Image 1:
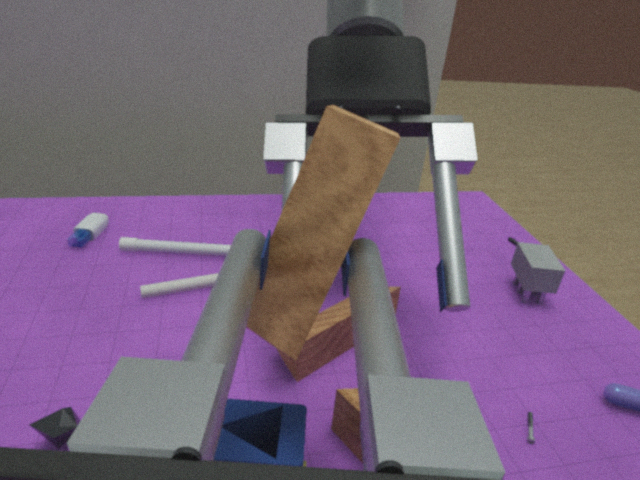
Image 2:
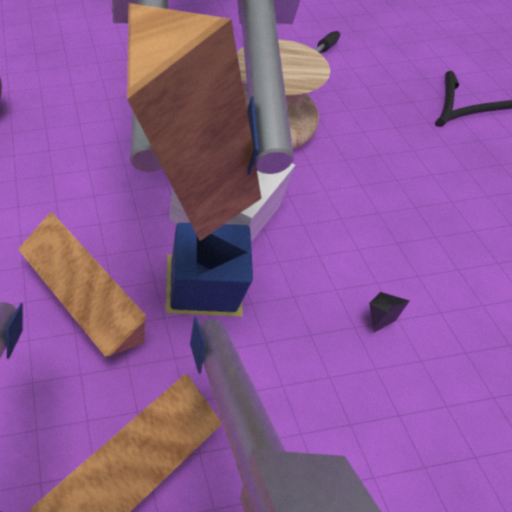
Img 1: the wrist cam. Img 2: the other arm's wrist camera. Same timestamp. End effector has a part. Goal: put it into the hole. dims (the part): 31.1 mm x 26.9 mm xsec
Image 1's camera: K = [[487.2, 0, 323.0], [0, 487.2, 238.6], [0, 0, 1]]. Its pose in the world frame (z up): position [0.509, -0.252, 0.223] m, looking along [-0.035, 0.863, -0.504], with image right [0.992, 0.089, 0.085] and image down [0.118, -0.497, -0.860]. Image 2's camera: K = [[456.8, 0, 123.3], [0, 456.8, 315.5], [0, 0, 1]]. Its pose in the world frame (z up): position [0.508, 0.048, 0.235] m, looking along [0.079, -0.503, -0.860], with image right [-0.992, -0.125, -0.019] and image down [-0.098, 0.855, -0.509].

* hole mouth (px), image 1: (259, 428)
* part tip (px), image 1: (275, 336)
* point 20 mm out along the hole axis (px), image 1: (261, 392)
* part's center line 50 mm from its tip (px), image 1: (324, 228)
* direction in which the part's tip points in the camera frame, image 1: [-0.40, 0.89, 0.22]
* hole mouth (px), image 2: (213, 251)
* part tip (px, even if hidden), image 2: (219, 206)
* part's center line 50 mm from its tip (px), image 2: (195, 138)
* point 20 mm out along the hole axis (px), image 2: (219, 229)
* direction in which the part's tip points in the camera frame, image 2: [0.35, 0.25, 0.90]
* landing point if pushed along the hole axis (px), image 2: (205, 259)
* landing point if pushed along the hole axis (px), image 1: (270, 421)
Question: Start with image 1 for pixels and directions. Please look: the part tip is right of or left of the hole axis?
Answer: right
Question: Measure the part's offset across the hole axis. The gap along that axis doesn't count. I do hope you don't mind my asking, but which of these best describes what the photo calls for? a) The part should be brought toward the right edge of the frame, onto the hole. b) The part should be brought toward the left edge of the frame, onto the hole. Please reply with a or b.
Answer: b
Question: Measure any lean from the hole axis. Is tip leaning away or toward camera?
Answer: toward
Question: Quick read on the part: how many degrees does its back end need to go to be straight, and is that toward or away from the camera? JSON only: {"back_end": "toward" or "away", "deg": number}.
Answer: {"back_end": "toward", "deg": 7}
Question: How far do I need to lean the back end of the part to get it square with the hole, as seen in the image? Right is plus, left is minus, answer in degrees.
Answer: -19°
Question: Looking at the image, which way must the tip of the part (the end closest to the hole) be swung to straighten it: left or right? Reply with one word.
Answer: right
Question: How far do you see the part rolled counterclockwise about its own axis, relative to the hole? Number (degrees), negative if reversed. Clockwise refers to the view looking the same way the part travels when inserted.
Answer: 1
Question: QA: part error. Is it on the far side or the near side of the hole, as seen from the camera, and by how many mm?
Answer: Far side, 4.7 mm
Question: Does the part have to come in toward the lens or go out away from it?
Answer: in
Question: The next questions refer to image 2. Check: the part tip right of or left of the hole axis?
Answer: left
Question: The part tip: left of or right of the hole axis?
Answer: left
